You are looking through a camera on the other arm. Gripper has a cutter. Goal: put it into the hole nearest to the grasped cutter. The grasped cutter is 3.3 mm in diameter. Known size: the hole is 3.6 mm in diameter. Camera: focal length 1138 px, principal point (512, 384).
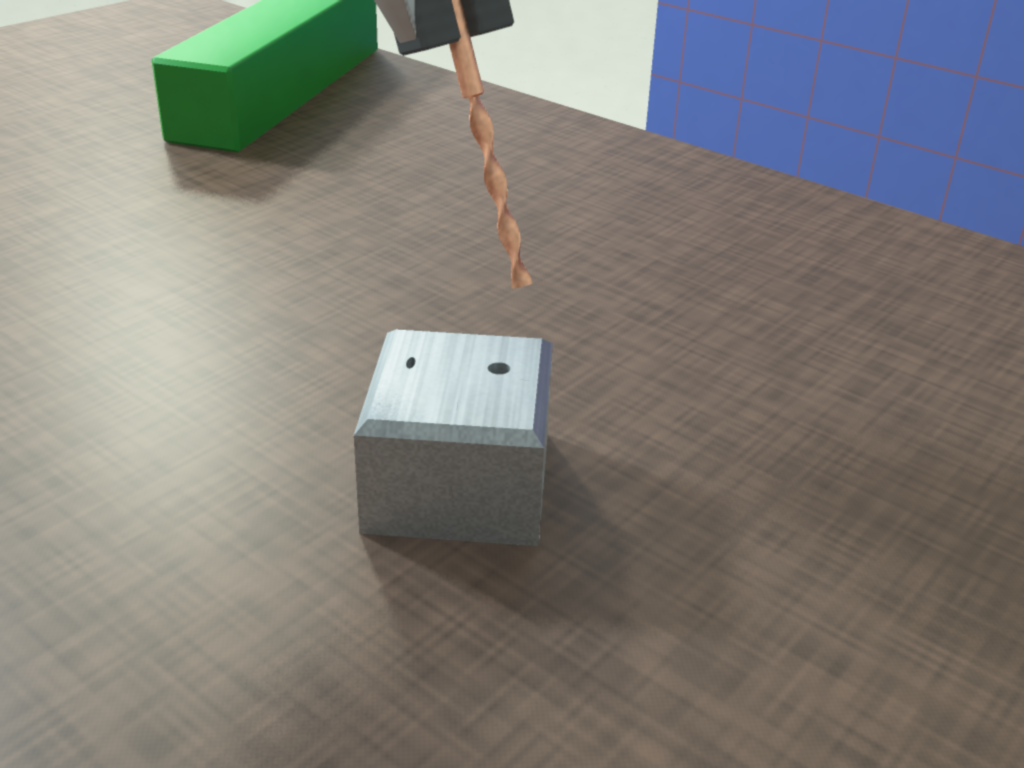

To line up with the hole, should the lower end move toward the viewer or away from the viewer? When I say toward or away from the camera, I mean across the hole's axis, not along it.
toward
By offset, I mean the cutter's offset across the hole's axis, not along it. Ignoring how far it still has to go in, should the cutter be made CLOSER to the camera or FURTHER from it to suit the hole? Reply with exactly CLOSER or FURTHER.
CLOSER
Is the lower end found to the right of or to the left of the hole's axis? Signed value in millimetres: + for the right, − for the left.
3
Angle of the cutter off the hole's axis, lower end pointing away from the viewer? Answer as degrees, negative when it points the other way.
-14.2
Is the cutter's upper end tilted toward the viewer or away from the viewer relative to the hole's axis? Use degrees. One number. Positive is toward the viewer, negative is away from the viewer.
-14.2
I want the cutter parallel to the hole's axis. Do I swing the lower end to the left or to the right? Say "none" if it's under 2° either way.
left
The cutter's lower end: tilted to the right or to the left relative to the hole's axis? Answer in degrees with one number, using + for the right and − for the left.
16.0
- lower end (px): (522, 285)
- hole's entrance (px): (499, 368)
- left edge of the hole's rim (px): (487, 368)
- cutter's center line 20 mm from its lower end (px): (489, 158)
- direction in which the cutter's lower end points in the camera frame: [0.24, 0.92, 0.31]
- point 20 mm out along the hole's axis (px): (502, 254)
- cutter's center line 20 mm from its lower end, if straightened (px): (526, 163)
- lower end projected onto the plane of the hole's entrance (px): (519, 358)
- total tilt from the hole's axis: 21.2°
